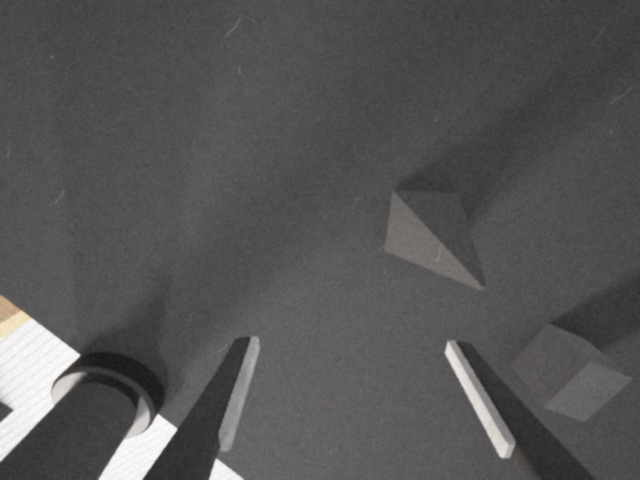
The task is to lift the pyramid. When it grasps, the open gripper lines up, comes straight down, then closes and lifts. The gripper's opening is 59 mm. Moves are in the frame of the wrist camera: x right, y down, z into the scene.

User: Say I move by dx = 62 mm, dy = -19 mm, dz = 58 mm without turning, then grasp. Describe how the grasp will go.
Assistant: It's held firmly, and lifts cleanly.

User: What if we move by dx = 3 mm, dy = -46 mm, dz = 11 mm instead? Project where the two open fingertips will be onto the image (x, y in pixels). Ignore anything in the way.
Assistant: (274, 203) and (441, 205)
